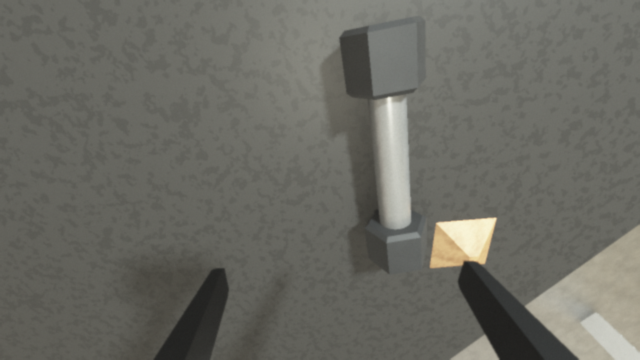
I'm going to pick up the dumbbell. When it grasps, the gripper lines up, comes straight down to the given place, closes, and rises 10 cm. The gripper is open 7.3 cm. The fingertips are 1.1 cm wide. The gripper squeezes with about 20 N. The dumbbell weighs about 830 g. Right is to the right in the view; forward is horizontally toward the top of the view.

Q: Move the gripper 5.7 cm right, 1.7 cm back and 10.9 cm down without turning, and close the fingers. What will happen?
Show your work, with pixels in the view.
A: Open fingertips: (355, 173) and (459, 171)
Their height above the table: 3.0 cm
Way in: clear.
The fingers overlap it by 0.4 cm from their tips.
They meet a corner or a slope.
That's too steep for friction to hold.
Answer: It slips out of the fingers as they lift.
